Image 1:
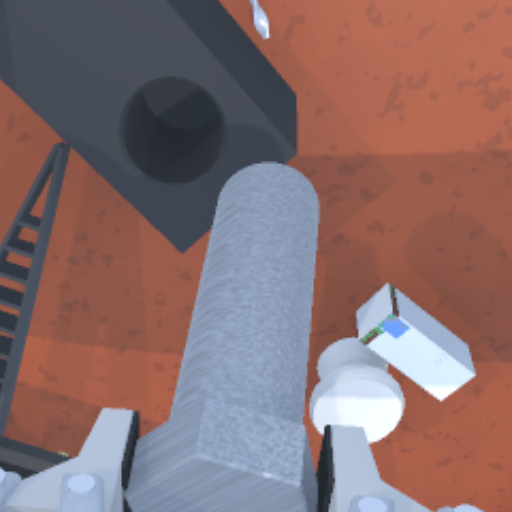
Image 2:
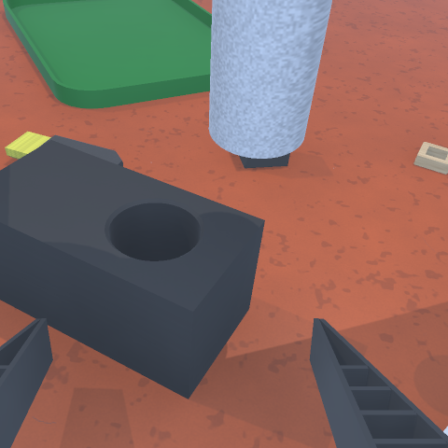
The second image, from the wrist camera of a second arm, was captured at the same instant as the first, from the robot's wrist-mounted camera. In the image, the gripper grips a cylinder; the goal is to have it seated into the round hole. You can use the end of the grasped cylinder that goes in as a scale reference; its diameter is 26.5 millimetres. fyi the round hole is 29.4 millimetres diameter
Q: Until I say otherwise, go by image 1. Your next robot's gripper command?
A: Swing the cylinder's rear end 3° right and 5° to the near side, pivoting on its tip. Shift the cylinder 0.0285 m left and 0.0020 m to the near side. Then push it straight in.
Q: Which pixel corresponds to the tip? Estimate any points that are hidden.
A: (267, 211)
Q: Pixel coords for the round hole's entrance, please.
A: (172, 136)
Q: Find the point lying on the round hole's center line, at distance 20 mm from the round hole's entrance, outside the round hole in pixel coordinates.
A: (165, 166)
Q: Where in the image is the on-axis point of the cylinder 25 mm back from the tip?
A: (259, 267)
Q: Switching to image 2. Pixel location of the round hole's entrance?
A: (155, 227)
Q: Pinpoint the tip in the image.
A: (256, 129)
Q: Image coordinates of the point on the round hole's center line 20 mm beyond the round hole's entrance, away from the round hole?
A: (153, 173)
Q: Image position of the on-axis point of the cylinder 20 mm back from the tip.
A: (265, 57)
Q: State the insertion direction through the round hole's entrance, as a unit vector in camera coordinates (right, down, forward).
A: [-0.06, 0.70, 0.71]
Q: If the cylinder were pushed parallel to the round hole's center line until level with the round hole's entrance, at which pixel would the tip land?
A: (243, 225)
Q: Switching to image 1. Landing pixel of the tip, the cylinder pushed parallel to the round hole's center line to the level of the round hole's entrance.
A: (269, 156)
